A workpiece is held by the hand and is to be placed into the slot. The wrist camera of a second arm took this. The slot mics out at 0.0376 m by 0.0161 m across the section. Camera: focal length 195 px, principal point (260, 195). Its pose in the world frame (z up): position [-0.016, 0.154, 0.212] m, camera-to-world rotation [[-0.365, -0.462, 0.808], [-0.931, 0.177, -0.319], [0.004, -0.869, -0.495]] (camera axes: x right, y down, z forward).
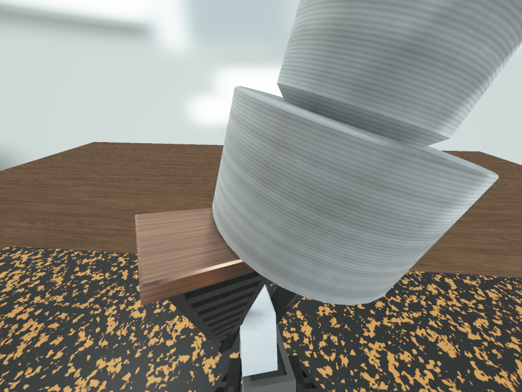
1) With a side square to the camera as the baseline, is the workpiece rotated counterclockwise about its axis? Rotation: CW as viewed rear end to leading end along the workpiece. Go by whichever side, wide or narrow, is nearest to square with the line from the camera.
yes

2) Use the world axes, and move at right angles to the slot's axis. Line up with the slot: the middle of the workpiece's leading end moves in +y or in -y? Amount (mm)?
4.2 mm -y

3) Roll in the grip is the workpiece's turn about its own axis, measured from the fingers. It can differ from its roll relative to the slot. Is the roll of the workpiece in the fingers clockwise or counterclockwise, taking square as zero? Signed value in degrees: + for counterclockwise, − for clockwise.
-24.8

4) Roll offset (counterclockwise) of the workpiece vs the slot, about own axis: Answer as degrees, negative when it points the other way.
0.2

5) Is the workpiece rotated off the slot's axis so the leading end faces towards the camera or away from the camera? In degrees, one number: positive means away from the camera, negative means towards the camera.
1.1

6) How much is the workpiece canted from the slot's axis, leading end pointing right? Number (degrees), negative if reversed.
1.1

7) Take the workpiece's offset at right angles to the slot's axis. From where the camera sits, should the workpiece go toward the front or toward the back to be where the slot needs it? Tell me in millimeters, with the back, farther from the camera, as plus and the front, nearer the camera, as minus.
+2.1 mm

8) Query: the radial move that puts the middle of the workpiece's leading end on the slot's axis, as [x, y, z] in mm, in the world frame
[0.5, -4.2, -0.9]

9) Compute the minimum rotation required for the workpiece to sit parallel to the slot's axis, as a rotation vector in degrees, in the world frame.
[1, 1, -1]

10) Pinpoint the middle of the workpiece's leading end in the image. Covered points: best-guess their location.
(254, 340)

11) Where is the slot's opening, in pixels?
(262, 343)

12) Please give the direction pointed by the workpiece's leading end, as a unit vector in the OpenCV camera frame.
[0.04, 1.00, 0.06]

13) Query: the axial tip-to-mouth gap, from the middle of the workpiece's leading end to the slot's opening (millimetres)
3.4

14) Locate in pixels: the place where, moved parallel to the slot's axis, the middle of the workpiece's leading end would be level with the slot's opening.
(255, 347)

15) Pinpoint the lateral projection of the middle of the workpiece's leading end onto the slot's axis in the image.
(262, 337)
